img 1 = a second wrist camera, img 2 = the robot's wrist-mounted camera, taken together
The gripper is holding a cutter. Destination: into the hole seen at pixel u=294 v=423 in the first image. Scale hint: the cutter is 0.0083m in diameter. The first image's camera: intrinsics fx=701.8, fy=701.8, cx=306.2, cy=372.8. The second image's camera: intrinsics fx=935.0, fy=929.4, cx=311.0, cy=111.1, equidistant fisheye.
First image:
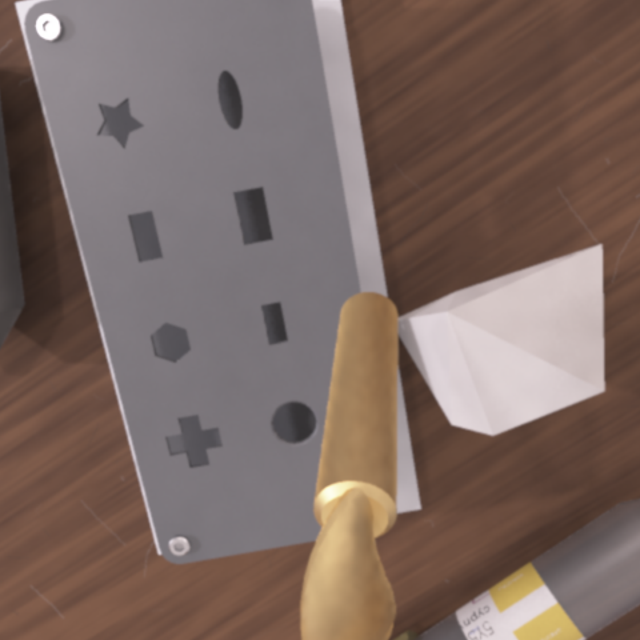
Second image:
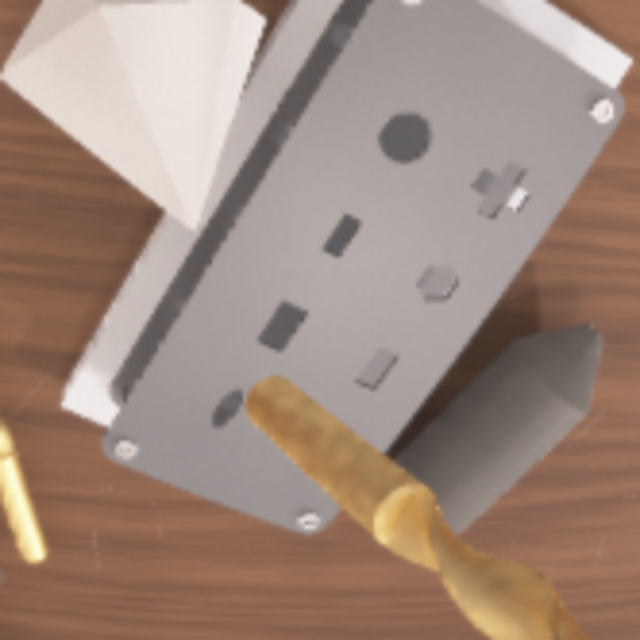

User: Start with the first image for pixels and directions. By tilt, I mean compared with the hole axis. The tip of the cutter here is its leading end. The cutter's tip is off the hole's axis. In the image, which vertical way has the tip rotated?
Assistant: Up
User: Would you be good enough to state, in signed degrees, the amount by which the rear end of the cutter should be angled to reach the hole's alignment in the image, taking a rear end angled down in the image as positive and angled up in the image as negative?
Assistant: -21°
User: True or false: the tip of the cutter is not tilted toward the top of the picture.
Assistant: False
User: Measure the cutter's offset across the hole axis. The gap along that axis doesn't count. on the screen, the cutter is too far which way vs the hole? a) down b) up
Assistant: b
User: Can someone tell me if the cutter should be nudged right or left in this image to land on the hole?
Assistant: It should be nudged left.
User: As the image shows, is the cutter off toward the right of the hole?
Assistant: Yes
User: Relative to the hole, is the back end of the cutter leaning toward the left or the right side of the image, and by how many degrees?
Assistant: Toward the left side, 7 degrees
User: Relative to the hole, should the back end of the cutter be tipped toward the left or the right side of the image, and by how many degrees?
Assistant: Toward the right side, 7 degrees
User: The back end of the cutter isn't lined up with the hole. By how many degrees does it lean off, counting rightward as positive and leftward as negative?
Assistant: -7°
